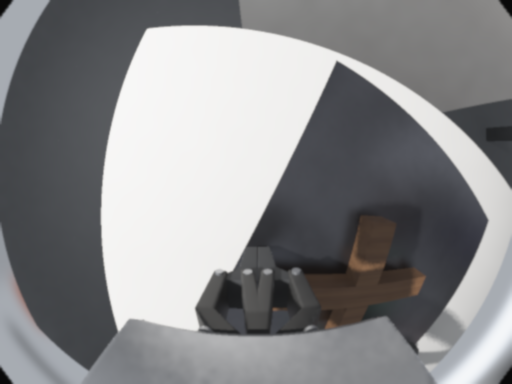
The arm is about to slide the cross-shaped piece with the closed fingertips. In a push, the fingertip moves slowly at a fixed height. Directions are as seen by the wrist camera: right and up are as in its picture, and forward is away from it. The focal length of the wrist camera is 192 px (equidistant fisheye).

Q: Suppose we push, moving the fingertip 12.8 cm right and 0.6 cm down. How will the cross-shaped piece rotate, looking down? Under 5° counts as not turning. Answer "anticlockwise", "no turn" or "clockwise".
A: clockwise
